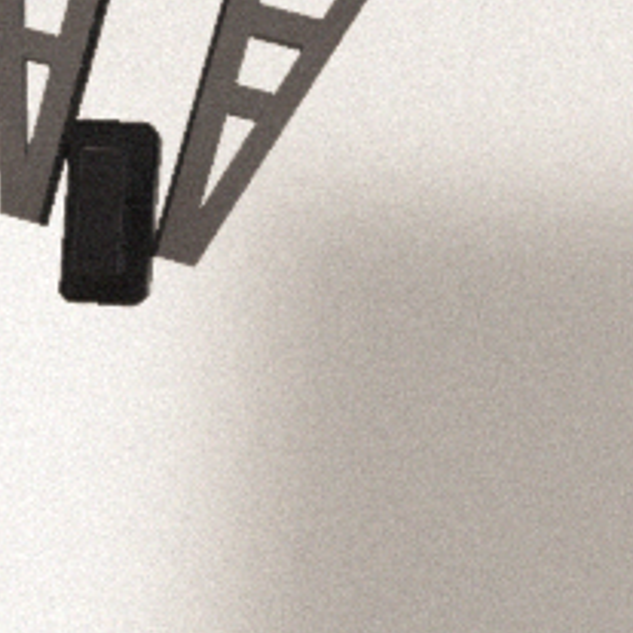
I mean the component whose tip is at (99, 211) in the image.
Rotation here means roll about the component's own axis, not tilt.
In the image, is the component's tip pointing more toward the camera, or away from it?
Toward
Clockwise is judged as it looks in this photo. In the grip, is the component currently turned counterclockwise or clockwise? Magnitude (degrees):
Counterclockwise, 12°
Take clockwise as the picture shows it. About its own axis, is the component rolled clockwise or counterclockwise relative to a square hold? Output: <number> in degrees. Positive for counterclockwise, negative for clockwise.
12
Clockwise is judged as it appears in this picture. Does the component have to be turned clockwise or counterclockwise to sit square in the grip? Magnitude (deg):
Clockwise, 12°
